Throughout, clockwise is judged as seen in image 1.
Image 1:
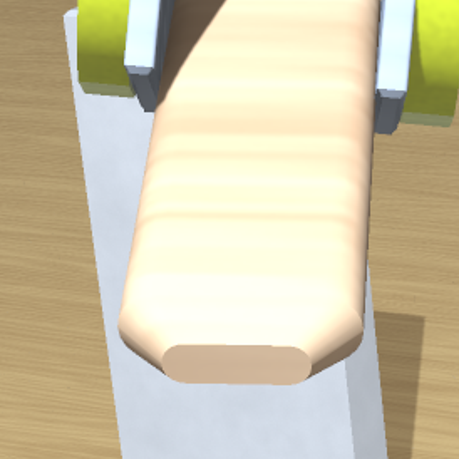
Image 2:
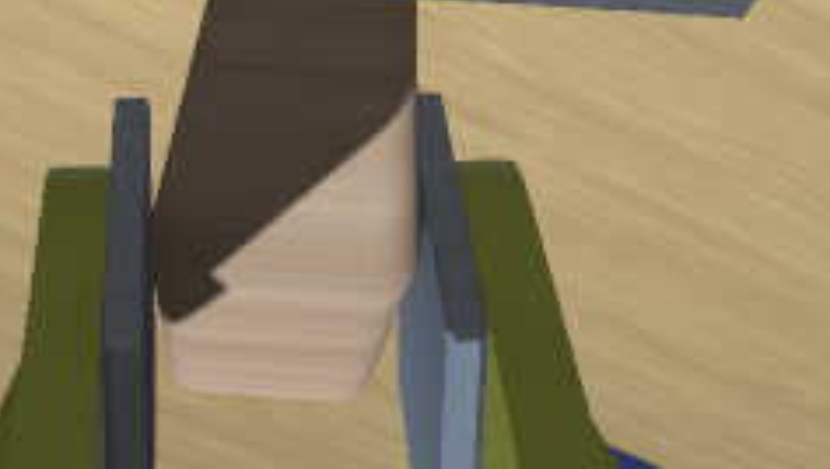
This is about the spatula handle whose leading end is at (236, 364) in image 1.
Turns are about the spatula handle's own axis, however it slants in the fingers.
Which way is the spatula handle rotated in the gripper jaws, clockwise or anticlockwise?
Anticlockwise
